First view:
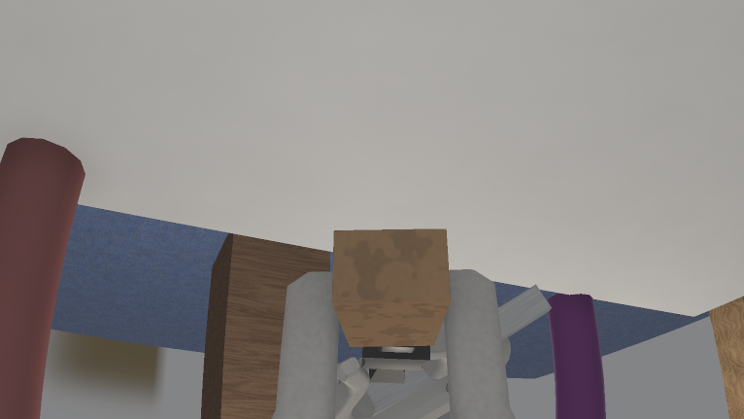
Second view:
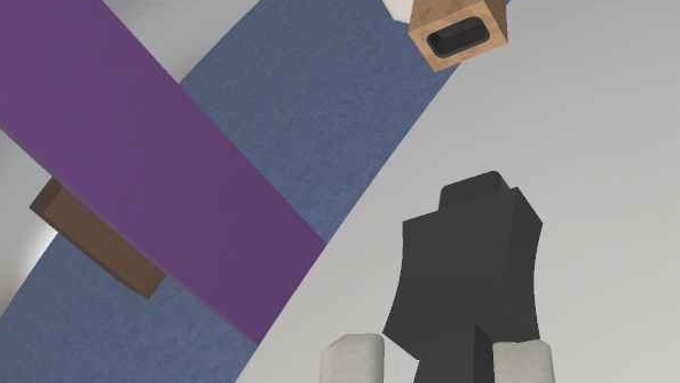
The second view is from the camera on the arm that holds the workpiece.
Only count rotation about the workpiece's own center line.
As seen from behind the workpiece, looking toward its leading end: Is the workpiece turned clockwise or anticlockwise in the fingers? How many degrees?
Anticlockwise, 31 deg
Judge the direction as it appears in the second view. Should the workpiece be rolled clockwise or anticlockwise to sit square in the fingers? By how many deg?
Clockwise, 31 deg
